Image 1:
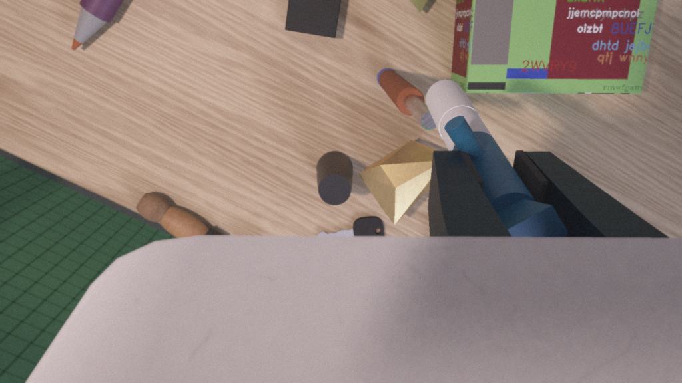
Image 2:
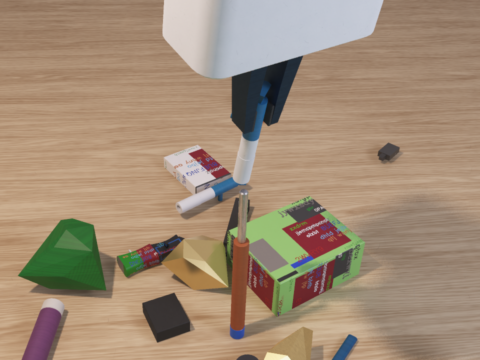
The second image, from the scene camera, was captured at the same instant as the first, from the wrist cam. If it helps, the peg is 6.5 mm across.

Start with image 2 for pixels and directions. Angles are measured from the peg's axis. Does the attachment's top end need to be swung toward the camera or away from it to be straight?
The top end needs to be swung away from the camera.
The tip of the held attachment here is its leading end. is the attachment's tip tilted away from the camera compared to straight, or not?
yes
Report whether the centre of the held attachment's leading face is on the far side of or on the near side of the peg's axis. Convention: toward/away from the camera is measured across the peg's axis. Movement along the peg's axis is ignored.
Far side
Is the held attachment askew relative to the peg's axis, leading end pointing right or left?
Left
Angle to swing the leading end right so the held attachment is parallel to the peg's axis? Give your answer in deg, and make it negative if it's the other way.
7
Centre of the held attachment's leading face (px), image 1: [444, 97]
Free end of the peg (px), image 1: [430, 121]
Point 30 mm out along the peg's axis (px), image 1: [448, 139]
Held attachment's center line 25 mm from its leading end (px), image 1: [460, 126]
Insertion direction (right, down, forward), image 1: [-0.01, -0.30, 0.96]
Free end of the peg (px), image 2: [243, 191]
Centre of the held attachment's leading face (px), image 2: [241, 178]
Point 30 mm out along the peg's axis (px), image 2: [245, 156]
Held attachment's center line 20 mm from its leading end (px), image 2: [245, 158]
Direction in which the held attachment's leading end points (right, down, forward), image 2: [-0.15, 0.68, 0.72]
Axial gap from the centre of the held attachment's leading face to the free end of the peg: 4.7 mm
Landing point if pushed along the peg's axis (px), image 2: [240, 183]
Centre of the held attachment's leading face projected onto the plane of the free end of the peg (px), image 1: [441, 95]
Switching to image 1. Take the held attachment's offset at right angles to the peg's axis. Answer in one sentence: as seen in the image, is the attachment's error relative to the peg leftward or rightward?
Its error is rightward.
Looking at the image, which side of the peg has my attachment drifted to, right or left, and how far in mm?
Right, 3.4 mm
